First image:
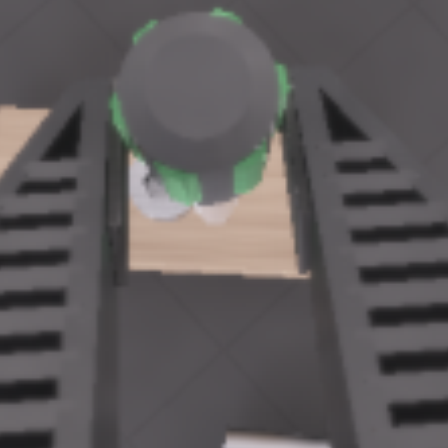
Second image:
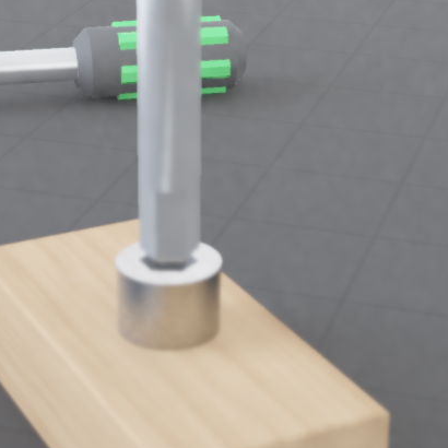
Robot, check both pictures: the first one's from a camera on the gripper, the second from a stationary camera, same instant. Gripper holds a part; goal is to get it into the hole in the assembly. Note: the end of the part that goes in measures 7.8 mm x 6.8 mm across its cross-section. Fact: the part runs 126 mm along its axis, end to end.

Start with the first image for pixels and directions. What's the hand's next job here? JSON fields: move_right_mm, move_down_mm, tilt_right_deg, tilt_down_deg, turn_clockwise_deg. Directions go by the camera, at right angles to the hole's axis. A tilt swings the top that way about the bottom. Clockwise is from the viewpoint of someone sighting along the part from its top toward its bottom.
{"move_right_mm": -10.7, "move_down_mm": -5.6, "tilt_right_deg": 0, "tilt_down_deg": 0, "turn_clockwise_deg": 7}
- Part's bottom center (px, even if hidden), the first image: (215, 206)
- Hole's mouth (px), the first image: (163, 182)
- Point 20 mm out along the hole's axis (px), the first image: (157, 169)
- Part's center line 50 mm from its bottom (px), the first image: (211, 175)
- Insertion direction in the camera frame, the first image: [-0.04, 0.15, 0.99]
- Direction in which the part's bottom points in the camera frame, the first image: [-0.04, 0.15, 0.99]
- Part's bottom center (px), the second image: (169, 251)
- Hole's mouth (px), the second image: (168, 260)
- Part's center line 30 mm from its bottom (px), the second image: (169, 29)
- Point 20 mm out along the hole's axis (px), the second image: (168, 125)
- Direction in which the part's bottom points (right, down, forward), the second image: [0.00, 0.92, 0.40]
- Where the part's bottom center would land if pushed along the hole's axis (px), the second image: (169, 299)
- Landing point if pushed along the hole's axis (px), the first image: (216, 209)
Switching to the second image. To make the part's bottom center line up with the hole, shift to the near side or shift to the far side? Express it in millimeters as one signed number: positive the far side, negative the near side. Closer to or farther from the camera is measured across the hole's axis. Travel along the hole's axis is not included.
12
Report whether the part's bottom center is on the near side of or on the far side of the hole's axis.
Near side
